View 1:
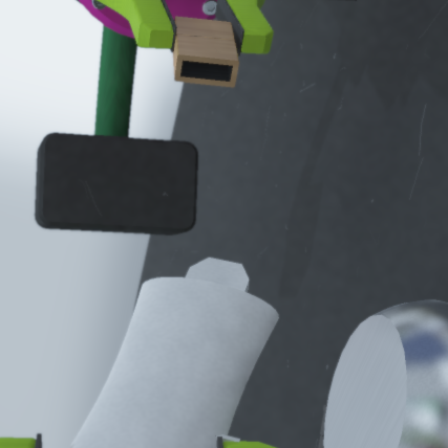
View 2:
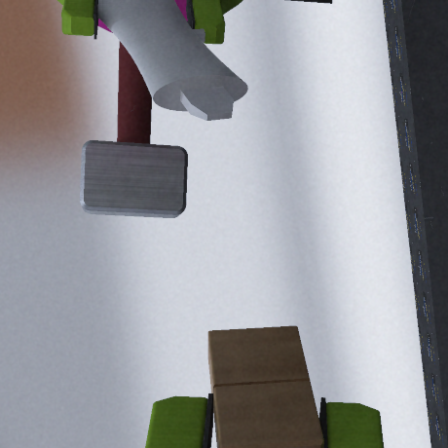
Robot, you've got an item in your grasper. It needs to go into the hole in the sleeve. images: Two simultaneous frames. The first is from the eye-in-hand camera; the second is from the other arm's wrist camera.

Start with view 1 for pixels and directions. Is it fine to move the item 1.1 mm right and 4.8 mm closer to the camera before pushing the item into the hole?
No. Tilt the item's tail end 18° right, pivoting on its leading end. Roll it 5° clockwise, as seen from its tail end. Then make that move, and slide it straight in.
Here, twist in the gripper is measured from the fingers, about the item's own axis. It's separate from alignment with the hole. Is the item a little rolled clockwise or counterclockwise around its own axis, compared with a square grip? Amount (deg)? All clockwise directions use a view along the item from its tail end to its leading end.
0°
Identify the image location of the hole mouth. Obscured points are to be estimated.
[206, 71]
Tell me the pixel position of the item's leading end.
[225, 264]
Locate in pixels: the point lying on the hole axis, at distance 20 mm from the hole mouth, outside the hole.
[211, 110]
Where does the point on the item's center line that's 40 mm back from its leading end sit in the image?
[154, 432]
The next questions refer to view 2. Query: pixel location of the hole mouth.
[252, 343]
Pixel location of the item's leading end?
[219, 116]
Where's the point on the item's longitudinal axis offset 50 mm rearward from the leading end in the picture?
[146, 21]
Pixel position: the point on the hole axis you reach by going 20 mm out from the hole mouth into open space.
[240, 267]
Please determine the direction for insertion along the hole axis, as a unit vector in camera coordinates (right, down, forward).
[0.13, 0.61, -0.79]
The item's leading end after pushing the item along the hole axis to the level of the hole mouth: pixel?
[254, 319]
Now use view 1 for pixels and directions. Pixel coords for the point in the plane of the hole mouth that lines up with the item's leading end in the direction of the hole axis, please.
[204, 91]
